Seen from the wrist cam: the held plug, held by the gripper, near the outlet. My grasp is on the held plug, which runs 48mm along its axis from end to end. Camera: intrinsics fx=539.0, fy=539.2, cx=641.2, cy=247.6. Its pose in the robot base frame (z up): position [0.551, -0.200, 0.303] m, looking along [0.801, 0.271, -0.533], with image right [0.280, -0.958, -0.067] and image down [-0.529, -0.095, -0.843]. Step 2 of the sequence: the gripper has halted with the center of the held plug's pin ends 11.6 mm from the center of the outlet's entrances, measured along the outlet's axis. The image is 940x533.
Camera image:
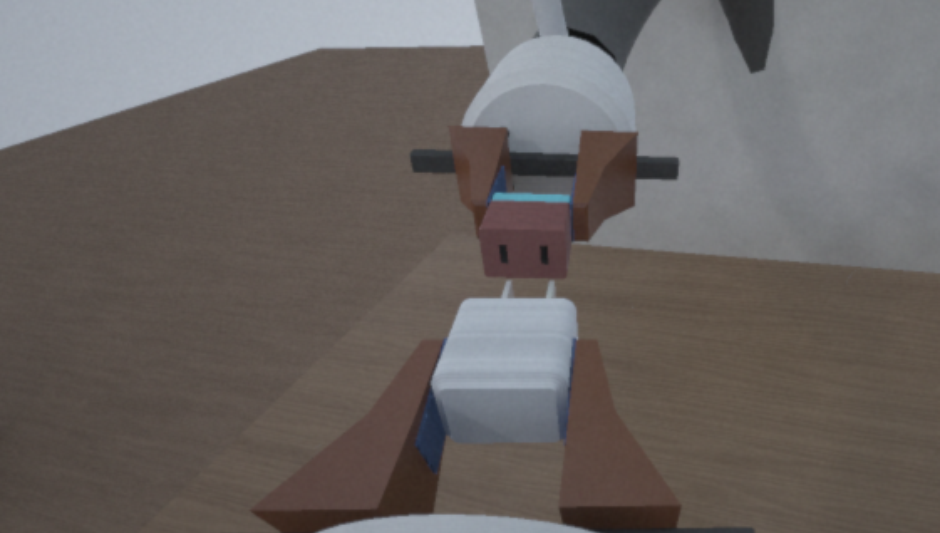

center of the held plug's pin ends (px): (531, 288)
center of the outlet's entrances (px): (524, 254)
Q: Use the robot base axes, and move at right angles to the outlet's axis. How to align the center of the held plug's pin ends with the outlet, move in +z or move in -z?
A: +z
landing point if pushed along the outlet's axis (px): (536, 265)
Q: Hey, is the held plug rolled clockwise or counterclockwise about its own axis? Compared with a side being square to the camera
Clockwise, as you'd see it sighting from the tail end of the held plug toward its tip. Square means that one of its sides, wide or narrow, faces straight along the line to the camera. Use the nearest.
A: counterclockwise
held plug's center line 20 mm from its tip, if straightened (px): (521, 333)
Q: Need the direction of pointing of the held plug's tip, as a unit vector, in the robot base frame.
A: [0.95, 0.30, 0.03]
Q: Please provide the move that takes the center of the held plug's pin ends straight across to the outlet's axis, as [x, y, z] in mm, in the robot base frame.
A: [-1.1, 3.1, 4.6]
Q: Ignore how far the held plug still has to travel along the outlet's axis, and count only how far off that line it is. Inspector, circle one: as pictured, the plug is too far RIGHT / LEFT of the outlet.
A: Right
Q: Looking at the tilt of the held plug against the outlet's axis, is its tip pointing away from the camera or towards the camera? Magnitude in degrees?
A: 0°
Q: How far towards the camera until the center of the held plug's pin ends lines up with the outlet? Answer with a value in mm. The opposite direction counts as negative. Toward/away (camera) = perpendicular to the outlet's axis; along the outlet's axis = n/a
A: 3.1
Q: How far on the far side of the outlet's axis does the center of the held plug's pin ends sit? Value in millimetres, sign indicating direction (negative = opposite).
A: 3.1
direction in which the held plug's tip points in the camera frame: [-0.03, -0.56, 0.83]
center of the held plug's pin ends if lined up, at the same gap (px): (518, 276)
